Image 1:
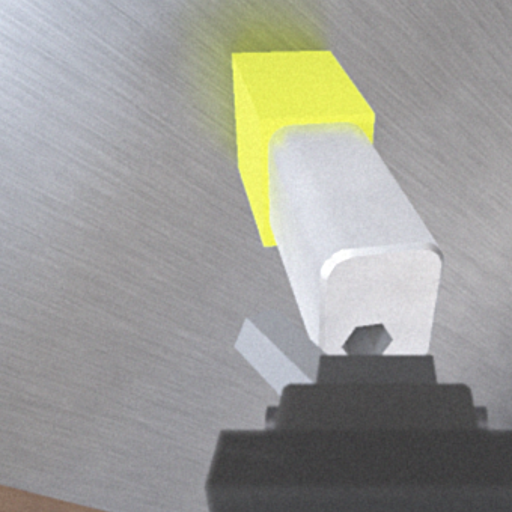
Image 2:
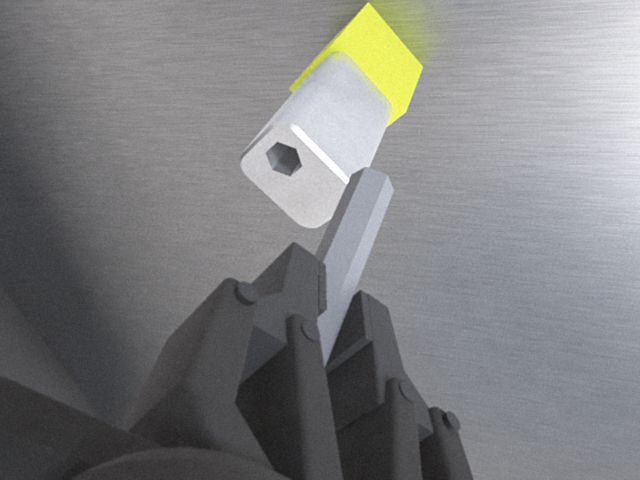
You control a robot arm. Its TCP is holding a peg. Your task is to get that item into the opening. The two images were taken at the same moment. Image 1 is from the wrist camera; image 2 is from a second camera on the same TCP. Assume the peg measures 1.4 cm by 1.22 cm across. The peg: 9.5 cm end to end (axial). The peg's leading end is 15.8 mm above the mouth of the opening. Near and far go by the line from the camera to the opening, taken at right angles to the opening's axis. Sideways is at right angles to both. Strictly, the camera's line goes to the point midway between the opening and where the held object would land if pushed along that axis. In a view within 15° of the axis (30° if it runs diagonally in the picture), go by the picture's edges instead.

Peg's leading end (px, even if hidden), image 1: (261, 335)
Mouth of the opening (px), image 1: (367, 343)
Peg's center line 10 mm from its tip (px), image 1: (283, 355)
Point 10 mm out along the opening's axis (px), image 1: (378, 367)
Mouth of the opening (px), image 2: (283, 159)
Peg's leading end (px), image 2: (373, 180)
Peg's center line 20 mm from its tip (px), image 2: (351, 232)
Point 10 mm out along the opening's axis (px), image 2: (273, 173)
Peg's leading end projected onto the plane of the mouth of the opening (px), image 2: (383, 155)
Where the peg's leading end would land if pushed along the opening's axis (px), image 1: (250, 293)

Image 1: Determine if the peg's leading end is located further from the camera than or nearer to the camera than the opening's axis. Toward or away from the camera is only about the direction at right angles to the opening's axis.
Nearer

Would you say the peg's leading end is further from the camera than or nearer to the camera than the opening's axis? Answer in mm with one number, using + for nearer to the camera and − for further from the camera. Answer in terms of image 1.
+28.5

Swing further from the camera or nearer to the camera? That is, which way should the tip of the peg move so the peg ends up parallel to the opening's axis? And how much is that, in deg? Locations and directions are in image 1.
3° nearer

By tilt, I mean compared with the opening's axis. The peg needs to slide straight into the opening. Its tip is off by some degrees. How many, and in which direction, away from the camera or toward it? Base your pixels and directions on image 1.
3 degrees, away from the camera.

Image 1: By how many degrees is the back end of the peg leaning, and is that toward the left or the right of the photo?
19°, toward the right.

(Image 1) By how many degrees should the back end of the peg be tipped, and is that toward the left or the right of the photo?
19°, toward the left.
